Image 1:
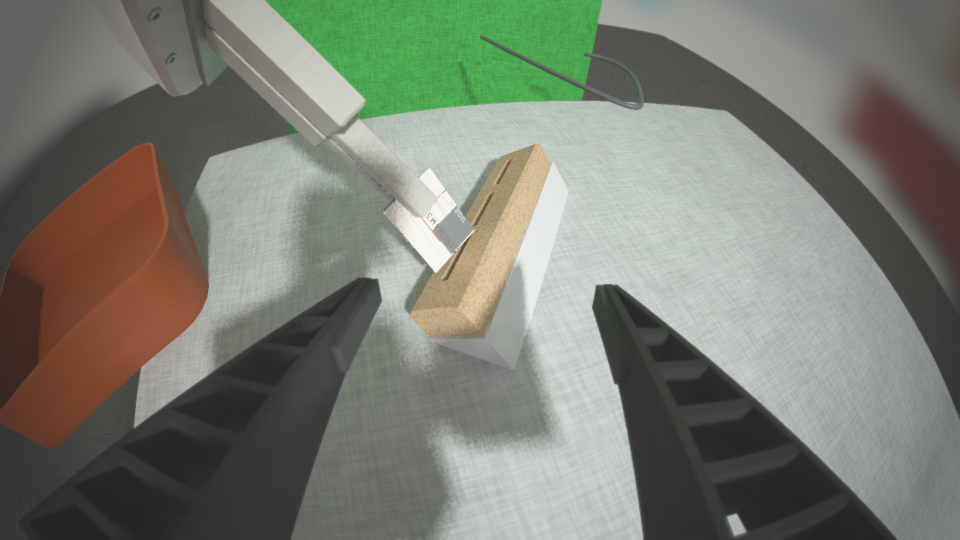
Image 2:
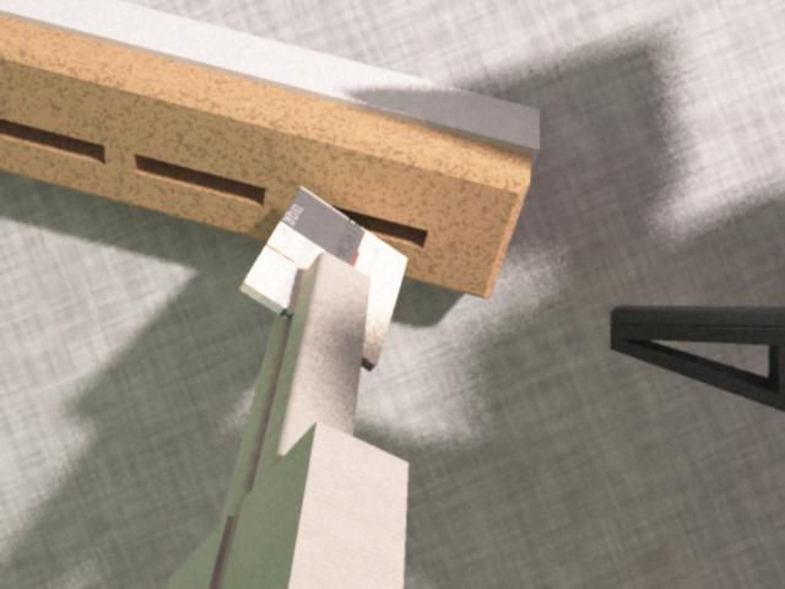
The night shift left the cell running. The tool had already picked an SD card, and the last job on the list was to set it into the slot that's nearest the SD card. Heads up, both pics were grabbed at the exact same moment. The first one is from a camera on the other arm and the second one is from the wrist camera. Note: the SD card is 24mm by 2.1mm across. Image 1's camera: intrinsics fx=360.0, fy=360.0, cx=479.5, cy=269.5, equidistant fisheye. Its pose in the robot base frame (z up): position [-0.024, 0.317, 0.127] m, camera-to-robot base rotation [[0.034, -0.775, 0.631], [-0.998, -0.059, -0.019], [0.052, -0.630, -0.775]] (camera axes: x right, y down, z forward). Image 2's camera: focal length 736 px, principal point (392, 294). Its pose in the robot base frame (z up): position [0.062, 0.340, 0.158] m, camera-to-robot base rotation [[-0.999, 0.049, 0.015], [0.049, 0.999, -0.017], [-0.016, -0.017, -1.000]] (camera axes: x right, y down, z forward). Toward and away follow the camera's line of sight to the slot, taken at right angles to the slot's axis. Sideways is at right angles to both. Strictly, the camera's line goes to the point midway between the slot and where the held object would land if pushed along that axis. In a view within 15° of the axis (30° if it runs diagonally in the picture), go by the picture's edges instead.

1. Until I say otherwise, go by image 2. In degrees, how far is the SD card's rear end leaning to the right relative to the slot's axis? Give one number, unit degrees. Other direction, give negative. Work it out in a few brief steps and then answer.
Leading end at (352, 226)
10 mm back along its center line: (340, 253)
If it were straight, that would be at (340, 253)
The difference has a component of 0.0 px to the left
At about 5.68 px/mm, that's 0.0 / 5.68 = 0.0 mm
Its rear end leans asin(0.0 / 10) = 0° that way
=> 0
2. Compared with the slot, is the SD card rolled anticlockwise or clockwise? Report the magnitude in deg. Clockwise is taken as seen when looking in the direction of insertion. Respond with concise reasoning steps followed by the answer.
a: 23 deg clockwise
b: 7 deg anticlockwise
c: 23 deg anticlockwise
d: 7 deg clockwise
Across its leading end, its midline runs from (298, 190) to (404, 261)
Matched to the slot, that would run from (291, 210) to (414, 242)
So it's rolled about 23° clockwise
=> a
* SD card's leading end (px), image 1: (454, 251)
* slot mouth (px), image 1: (456, 256)
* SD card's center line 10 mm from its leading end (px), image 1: (440, 232)
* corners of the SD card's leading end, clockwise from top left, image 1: (471, 230), (474, 230), (436, 273), (433, 272)
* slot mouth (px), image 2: (359, 222)
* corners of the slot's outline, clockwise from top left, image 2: (295, 195), (428, 230), (423, 248), (292, 214)
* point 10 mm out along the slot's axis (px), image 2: (348, 249)
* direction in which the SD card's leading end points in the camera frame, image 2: [0.16, -0.56, 0.81]
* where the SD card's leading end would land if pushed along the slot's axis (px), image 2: (355, 220)
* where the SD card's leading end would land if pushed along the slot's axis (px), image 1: (457, 254)
